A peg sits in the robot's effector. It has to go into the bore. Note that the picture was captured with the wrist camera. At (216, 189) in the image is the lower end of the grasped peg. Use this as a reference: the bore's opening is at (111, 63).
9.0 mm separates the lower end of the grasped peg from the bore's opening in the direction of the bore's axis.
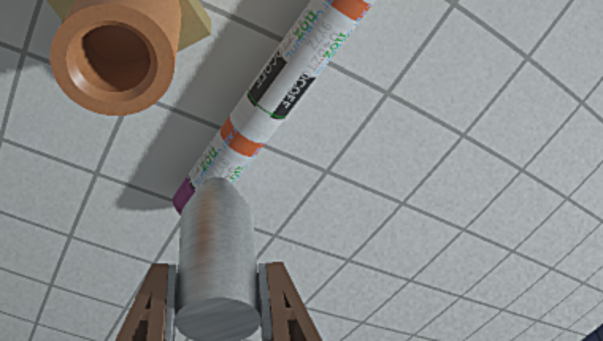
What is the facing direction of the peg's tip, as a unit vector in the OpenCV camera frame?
[-0.01, -0.65, 0.76]
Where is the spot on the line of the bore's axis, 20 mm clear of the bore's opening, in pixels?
(95, 109)
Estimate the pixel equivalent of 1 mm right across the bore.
4.2
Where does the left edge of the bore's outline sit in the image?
(73, 59)
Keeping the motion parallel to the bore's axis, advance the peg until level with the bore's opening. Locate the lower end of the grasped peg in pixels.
(216, 167)
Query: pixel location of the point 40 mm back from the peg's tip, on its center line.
(217, 321)
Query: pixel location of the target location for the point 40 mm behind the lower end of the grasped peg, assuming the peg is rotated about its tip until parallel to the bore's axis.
(217, 321)
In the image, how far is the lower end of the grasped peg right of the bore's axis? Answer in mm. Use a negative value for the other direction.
29.6
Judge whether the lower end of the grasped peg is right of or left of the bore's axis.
Right
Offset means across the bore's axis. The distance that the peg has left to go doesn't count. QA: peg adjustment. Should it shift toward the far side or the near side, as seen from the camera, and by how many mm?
Near side, 27.6 mm
